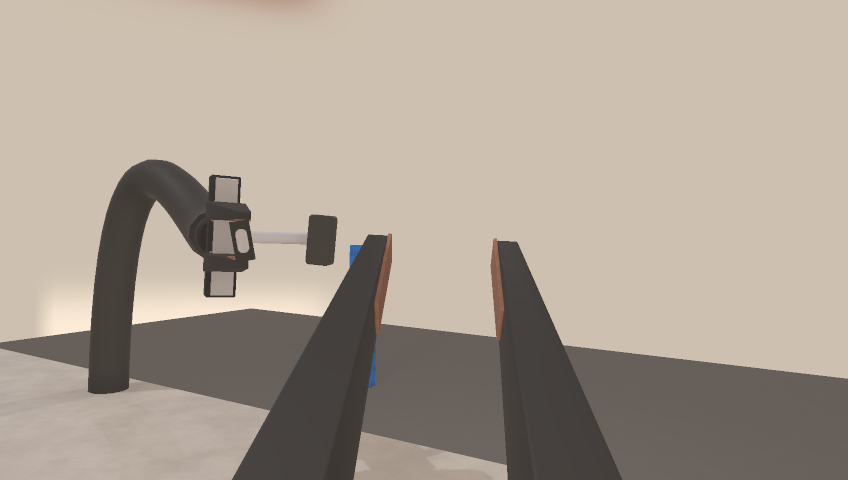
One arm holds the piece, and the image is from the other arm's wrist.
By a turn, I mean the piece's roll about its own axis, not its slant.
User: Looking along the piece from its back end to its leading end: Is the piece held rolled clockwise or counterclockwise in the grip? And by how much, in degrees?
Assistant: clockwise, 12.3 degrees
